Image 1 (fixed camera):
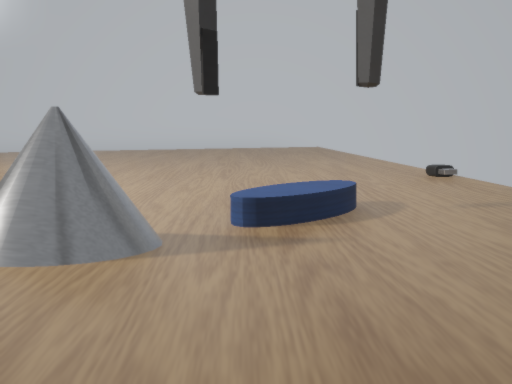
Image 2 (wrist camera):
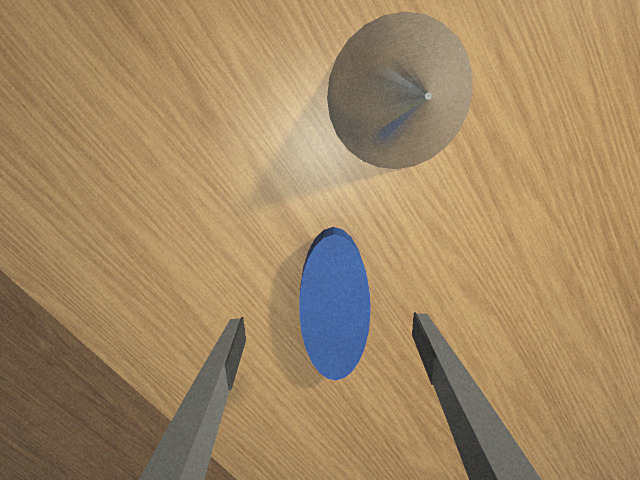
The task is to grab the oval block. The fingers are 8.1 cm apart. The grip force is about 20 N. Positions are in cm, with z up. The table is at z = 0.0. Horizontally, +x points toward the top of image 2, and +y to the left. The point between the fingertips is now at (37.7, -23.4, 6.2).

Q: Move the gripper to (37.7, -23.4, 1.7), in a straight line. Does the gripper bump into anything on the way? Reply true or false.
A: false
